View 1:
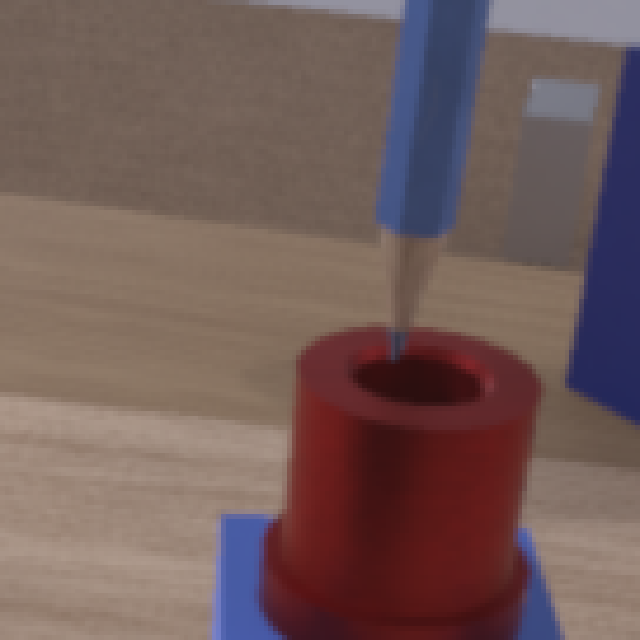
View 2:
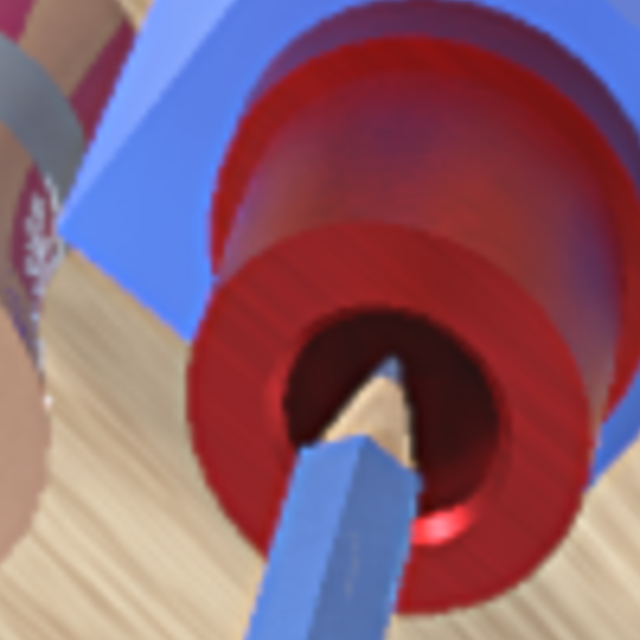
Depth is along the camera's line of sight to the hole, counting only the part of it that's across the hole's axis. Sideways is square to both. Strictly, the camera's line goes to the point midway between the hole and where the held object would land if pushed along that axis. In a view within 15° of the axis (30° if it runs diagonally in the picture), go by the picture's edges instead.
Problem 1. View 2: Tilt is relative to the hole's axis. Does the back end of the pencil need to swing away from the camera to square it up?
No
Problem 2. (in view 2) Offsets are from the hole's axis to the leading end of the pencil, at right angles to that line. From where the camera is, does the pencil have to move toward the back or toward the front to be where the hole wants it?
back
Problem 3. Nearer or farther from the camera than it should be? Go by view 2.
nearer
